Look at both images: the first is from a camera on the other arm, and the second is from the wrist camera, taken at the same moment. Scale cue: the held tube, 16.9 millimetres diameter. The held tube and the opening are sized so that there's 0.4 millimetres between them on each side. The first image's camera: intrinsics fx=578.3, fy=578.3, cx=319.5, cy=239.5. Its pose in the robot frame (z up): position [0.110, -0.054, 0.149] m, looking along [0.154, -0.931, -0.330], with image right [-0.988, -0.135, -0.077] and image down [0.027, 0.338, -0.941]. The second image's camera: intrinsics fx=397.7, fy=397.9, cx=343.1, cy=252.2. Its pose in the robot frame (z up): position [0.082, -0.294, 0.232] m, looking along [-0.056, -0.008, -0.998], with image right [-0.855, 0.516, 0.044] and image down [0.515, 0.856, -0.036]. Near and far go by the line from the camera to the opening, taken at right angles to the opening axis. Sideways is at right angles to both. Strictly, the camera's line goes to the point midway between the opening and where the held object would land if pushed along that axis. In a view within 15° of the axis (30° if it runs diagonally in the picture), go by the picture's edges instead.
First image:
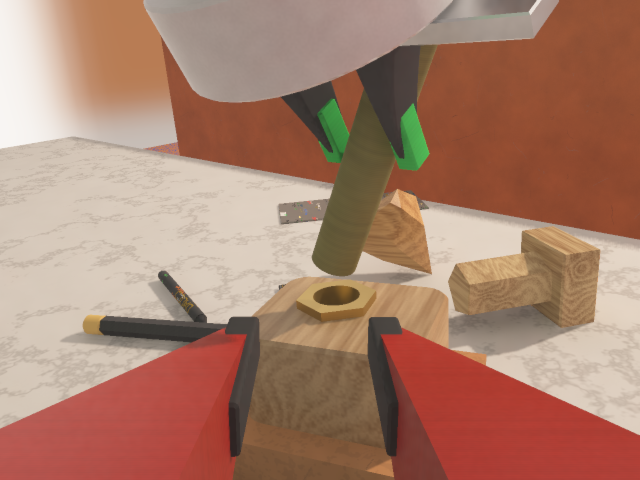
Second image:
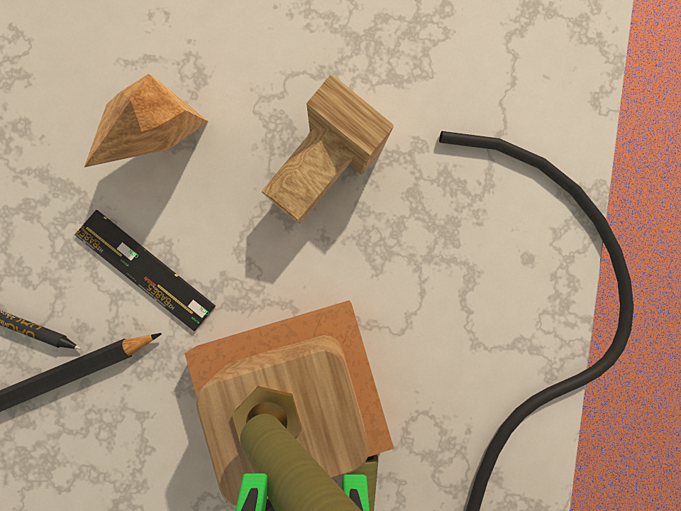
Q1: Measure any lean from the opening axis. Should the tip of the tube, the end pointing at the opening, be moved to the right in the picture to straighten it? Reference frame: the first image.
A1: Yes
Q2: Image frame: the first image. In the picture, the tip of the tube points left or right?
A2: left
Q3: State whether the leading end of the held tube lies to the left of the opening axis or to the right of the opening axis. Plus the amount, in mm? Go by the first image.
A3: 0.0 mm
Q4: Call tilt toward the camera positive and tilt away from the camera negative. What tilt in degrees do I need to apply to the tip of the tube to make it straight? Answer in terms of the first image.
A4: +14°
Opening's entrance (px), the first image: (336, 295)
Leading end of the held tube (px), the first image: (333, 262)
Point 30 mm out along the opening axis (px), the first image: (330, 219)
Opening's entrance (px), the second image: (266, 422)
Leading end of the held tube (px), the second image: (261, 436)
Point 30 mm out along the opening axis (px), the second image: (254, 455)
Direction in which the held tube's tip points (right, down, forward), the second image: [-0.43, 0.07, 0.90]
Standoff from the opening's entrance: 13.4 mm
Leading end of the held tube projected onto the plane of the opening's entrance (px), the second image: (266, 422)
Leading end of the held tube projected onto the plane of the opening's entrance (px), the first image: (336, 295)
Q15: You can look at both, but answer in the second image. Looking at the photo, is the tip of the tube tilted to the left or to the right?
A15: To the left.
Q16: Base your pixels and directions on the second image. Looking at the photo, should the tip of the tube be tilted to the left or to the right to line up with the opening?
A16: To the right.
